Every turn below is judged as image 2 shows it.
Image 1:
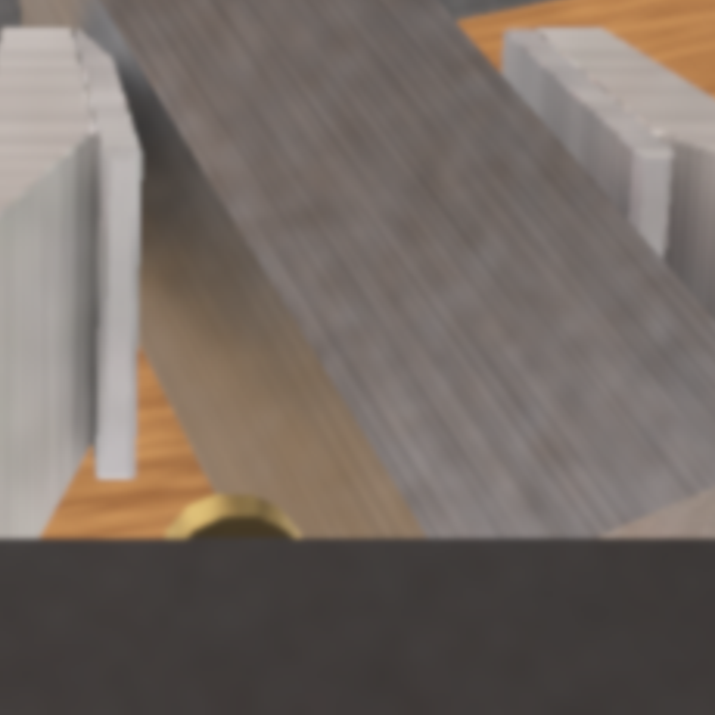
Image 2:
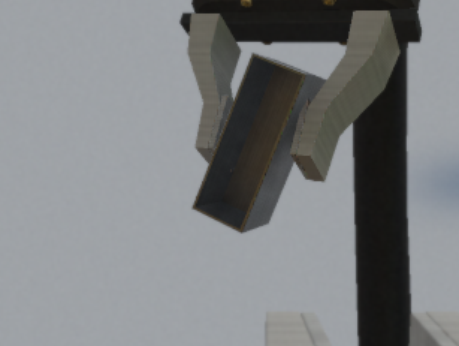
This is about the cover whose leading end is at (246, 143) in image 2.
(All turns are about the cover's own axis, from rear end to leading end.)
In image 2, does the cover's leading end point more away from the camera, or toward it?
toward

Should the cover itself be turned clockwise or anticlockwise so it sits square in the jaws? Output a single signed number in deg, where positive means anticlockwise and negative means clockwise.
19
